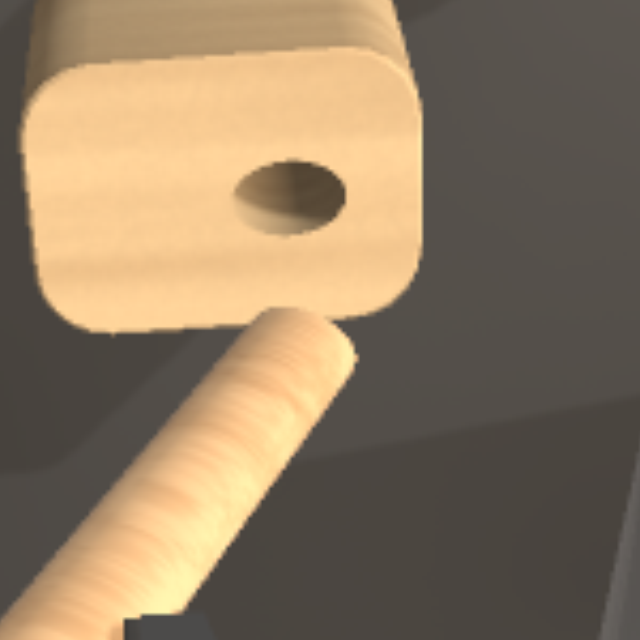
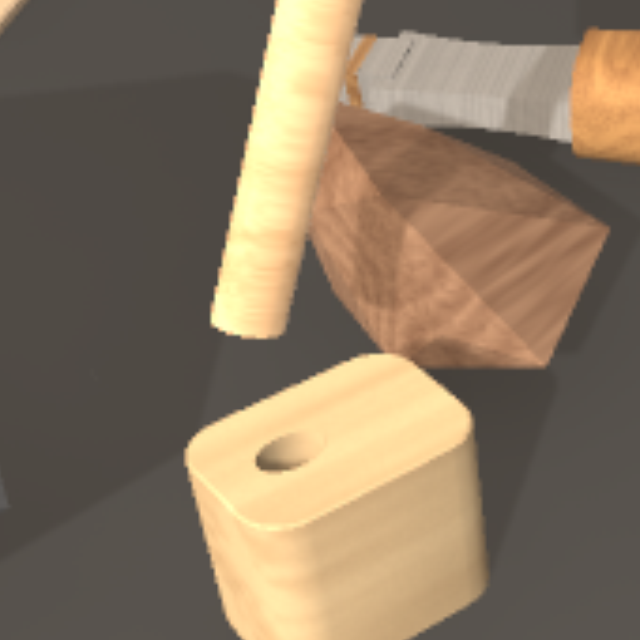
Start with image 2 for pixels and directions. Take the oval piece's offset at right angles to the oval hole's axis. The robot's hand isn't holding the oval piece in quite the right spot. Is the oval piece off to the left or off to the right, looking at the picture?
It's off to the left.
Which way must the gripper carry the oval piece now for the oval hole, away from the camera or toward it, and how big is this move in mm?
Toward the camera, 4.0 mm.
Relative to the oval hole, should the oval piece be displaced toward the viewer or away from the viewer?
Toward the viewer
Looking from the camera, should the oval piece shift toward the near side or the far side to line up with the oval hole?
Near side
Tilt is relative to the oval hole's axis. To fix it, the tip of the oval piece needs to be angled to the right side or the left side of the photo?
It needs to be angled to the right side.
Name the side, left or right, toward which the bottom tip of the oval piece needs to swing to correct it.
right
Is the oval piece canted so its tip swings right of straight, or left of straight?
Left
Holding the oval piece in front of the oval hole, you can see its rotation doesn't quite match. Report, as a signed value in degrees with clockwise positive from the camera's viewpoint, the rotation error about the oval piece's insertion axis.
+18 degrees
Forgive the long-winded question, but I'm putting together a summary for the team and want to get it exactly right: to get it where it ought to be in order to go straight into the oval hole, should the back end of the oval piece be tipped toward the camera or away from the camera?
Toward
